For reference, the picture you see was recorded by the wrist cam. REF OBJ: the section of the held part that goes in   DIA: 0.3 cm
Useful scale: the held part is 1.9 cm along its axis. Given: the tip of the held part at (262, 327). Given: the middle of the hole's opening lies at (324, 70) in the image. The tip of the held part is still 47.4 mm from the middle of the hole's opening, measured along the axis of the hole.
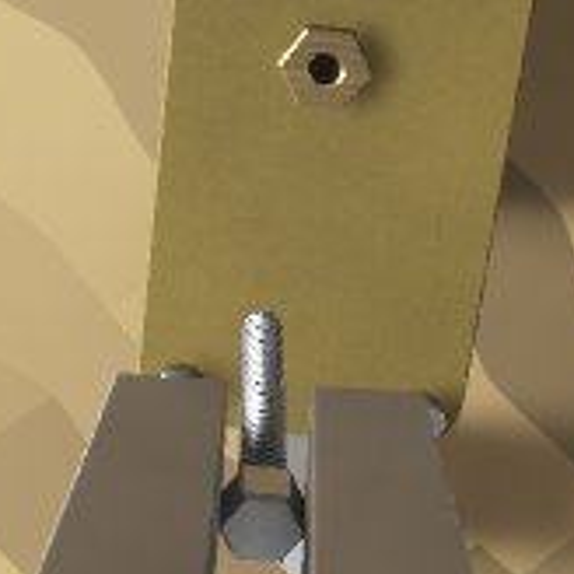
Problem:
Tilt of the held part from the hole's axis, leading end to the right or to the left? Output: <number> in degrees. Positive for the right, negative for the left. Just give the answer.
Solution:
-3
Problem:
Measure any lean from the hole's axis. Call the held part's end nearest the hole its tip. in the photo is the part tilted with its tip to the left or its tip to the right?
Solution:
left
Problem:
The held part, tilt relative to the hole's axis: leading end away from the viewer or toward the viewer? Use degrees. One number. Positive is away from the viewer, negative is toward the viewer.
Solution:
0
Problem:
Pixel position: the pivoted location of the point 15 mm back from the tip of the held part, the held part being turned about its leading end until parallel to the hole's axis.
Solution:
(251, 479)
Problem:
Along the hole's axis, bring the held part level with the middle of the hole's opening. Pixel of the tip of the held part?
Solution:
(282, 67)
